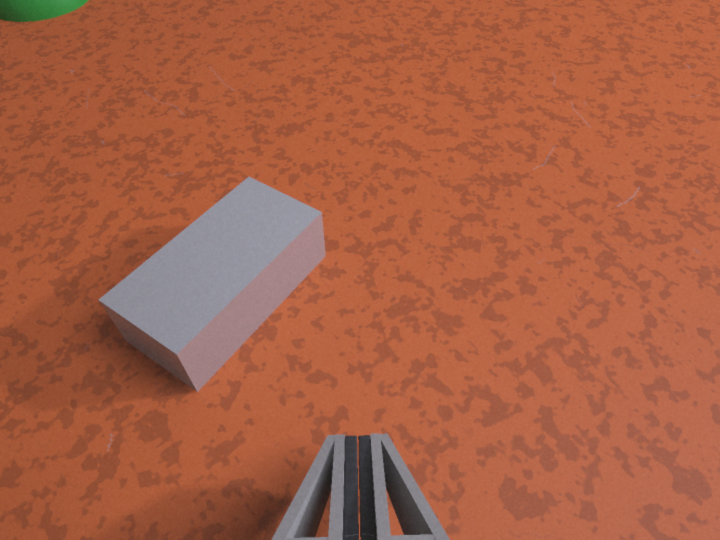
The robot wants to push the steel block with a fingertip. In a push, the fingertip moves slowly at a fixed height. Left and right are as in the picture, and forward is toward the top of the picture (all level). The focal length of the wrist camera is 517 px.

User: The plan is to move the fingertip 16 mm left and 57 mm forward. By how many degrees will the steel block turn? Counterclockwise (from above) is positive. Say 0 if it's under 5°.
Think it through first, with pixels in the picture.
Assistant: The push goes from [357, 451] to [296, 232].
In the picture, it goes mostly up.
The center of mass is at [225, 275]. Projected to the push's height, it's at [222, 265].
The push's line passes right of the center of mass.
Pushing up, right of the center of mass, turns it counterclockwise.
Answer: 19

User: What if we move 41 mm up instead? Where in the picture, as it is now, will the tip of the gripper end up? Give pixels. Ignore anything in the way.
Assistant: [355, 336]
